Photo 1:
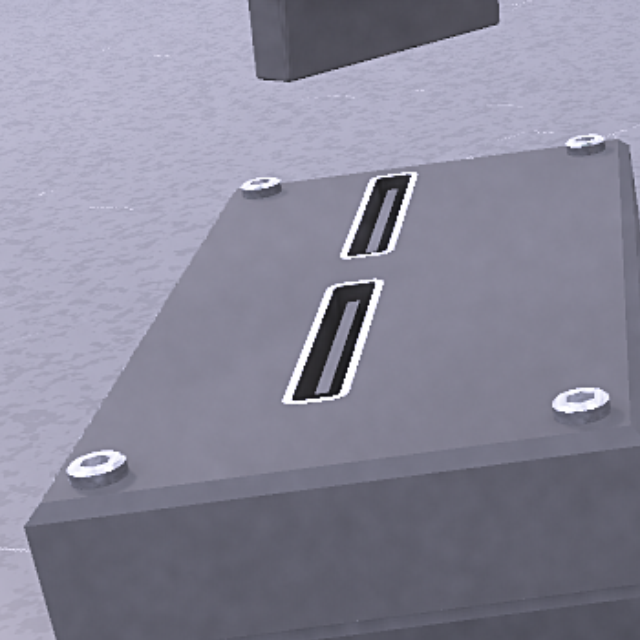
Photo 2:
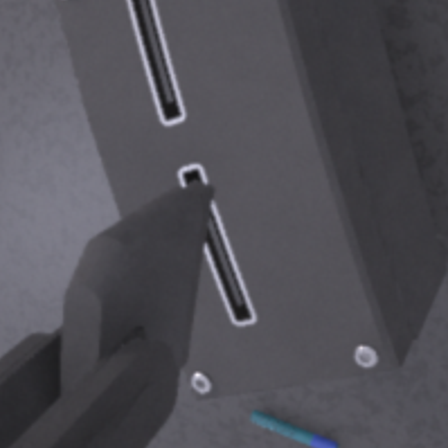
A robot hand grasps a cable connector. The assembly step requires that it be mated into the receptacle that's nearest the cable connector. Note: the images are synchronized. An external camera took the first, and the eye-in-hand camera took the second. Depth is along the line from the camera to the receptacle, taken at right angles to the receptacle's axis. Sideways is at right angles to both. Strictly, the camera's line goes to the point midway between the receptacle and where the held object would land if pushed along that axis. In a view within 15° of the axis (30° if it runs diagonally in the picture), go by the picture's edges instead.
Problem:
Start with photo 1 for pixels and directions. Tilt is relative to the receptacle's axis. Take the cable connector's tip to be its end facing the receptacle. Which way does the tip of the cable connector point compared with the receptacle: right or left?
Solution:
Left

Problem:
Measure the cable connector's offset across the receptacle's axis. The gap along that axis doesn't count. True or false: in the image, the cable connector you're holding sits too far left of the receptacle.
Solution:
False

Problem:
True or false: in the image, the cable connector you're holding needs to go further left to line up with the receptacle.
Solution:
True

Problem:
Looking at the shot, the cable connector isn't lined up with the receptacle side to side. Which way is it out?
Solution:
Right

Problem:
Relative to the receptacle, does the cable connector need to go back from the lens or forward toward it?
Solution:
Forward toward the lens, 1.9 mm.

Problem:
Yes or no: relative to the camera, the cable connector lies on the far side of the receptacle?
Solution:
Yes

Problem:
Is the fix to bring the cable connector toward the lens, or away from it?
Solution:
Toward the lens, 1.9 mm.
